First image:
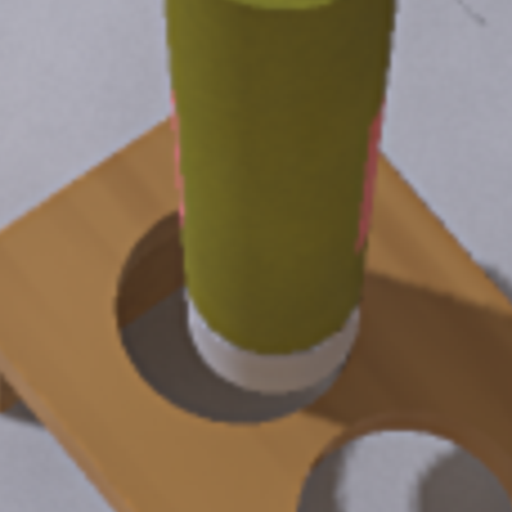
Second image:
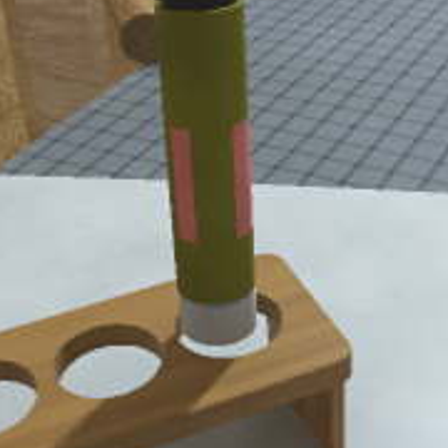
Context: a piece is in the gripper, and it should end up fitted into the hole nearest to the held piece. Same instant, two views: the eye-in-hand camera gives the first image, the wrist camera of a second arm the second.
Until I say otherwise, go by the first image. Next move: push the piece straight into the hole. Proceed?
Not yet. Swing the piece's top 6 deg right, pivoting on its bottom. Shift the piece 4 mm left. Then push it straight in.
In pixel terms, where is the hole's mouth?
(236, 309)
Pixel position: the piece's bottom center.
(273, 317)
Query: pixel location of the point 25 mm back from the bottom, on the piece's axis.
(276, 203)
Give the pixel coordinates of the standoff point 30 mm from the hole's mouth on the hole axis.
(275, 171)
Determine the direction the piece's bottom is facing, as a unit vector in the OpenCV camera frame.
[-0.04, 0.27, 0.96]
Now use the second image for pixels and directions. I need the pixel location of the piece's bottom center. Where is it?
(218, 327)
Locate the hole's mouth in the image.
(228, 321)
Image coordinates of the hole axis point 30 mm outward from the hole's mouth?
(215, 204)
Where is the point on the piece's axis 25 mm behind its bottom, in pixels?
(212, 223)
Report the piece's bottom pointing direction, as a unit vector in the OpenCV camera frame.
[0.04, 0.87, 0.49]
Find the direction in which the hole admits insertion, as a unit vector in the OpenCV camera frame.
[0.07, 0.81, 0.58]
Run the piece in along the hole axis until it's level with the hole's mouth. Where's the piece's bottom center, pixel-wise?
(219, 331)
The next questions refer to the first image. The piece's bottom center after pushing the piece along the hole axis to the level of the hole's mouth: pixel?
(272, 321)
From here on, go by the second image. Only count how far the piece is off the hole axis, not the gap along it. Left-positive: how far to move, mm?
-2 mm
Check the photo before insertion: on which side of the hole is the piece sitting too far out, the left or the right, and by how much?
The left, 2 mm
